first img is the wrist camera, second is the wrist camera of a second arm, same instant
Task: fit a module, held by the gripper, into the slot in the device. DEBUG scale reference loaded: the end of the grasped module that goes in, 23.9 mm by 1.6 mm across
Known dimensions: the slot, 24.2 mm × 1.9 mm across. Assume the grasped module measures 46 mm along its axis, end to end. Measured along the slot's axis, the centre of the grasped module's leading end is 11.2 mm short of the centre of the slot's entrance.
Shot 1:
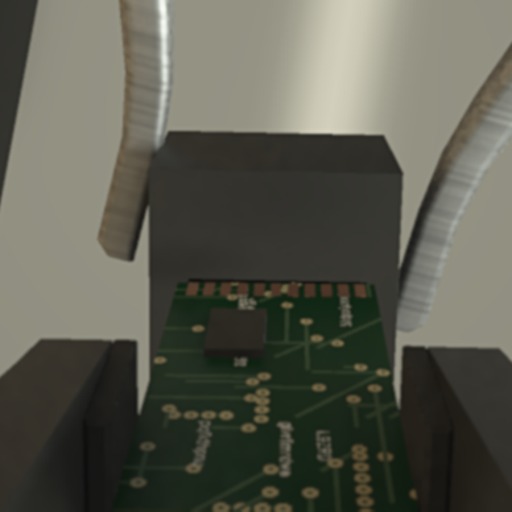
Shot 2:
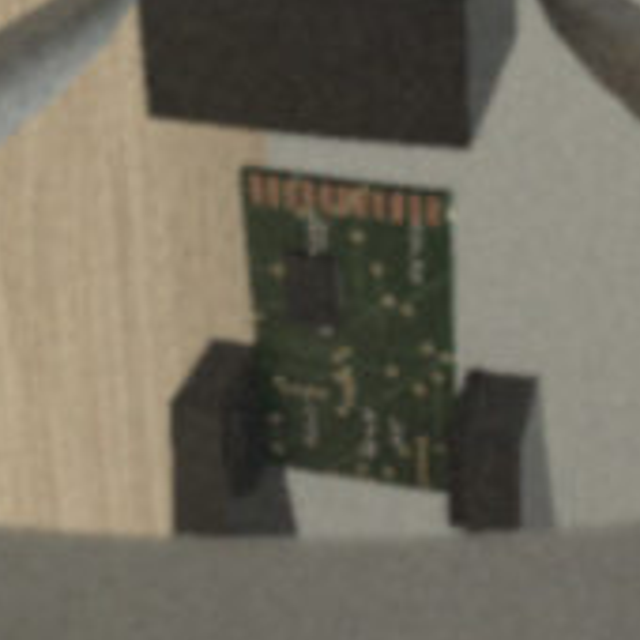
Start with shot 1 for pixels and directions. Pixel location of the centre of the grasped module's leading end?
(275, 288)

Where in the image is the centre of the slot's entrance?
(276, 287)

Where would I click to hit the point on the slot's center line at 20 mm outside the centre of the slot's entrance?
(275, 349)

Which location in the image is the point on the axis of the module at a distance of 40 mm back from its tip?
(266, 478)

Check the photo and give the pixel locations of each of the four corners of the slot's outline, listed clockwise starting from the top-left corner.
(185, 278), (367, 282), (366, 295), (185, 292)

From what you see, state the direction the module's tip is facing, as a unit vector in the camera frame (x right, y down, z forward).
[0.03, -0.23, 0.97]

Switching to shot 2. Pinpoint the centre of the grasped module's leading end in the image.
(343, 180)

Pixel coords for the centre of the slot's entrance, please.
(349, 74)

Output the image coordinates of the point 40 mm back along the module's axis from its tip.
(360, 446)

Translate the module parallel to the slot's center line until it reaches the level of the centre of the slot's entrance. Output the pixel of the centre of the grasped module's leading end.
(338, 89)

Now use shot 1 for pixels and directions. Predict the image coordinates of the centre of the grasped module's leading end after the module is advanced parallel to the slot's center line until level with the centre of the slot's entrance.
(276, 258)

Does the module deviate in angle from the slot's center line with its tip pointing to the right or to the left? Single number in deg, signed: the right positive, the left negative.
1.0

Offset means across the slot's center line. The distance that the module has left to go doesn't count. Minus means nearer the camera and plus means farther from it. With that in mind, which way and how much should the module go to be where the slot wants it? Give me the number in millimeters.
+4 mm

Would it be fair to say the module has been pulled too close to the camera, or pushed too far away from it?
pulled

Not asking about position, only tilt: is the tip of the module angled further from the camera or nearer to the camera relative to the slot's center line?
Nearer

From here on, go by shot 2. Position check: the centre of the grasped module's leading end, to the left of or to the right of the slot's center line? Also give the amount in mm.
Left, 1 mm

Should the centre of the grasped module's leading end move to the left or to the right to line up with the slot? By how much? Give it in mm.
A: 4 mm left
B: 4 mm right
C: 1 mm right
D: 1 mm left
C
